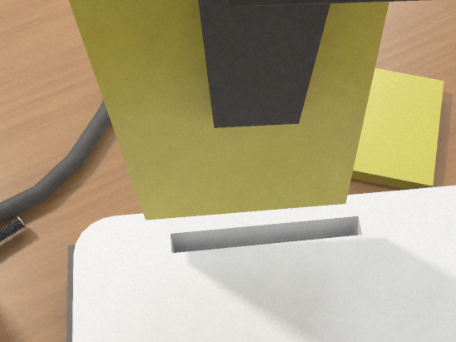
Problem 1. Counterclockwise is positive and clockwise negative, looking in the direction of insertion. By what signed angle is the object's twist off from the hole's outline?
-2°
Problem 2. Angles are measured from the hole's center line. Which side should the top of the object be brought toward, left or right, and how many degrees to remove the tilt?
Right, 2°
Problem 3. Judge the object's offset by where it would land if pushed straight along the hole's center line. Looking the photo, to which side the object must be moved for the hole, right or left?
Right
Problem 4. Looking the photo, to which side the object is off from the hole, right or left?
Left
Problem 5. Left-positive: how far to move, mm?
-4.8 mm
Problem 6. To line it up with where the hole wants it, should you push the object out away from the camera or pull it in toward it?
Pull in
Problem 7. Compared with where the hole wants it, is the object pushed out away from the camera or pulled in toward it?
Pushed out
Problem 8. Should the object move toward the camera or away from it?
toward
